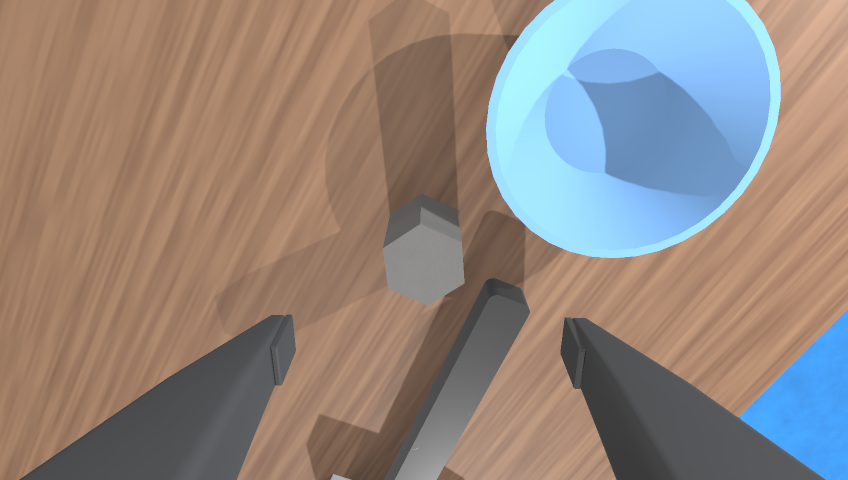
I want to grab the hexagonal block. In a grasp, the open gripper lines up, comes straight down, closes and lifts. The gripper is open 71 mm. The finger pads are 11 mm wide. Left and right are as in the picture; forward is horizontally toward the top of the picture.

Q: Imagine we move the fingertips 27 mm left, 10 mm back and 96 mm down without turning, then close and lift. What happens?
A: A finger hits the hexagonal block on the way in.
